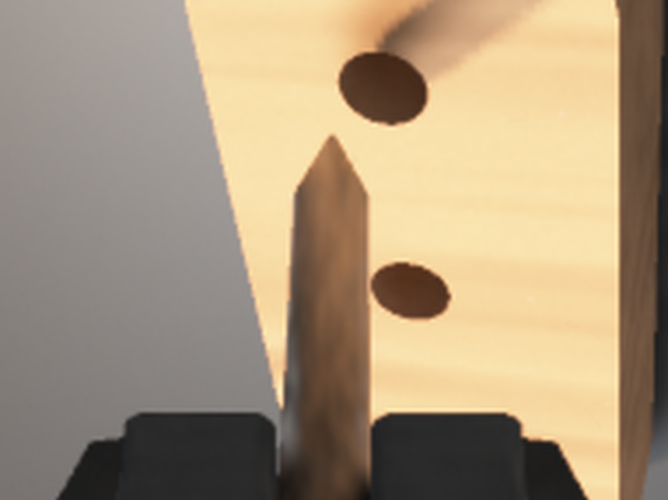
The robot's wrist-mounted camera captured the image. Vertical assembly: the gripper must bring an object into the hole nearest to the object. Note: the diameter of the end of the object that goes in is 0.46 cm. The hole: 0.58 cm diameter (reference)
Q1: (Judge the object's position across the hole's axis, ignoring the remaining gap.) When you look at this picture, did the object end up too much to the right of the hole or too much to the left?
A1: left
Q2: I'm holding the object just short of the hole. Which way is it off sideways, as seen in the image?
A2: Left.
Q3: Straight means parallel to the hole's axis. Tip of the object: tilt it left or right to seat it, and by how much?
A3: Right by 10°
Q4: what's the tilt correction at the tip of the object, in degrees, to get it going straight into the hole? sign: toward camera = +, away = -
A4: +13°
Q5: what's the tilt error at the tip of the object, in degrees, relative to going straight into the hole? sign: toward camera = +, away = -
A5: -13°
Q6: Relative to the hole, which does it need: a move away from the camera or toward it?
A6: toward
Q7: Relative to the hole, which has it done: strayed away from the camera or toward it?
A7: away
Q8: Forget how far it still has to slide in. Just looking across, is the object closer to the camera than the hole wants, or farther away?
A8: farther away
